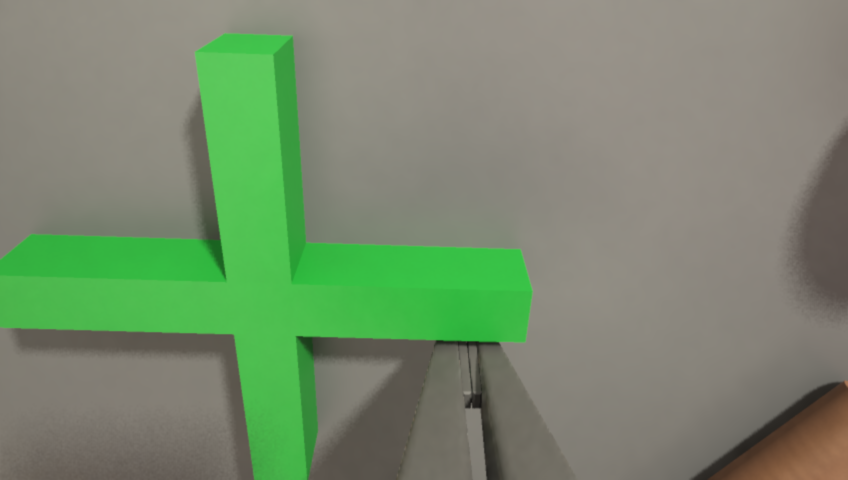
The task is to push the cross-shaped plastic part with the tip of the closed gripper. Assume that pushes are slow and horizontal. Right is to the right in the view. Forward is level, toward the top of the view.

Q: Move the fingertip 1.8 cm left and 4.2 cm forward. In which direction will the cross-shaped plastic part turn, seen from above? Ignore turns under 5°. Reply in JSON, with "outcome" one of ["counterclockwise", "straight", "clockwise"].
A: {"outcome": "counterclockwise"}

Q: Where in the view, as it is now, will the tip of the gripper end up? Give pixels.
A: [388, 191]

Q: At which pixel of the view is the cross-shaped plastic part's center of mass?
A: [271, 286]

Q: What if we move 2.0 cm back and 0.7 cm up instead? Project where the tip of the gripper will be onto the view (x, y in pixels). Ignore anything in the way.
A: [467, 424]

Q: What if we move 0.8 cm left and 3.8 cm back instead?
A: [434, 452]
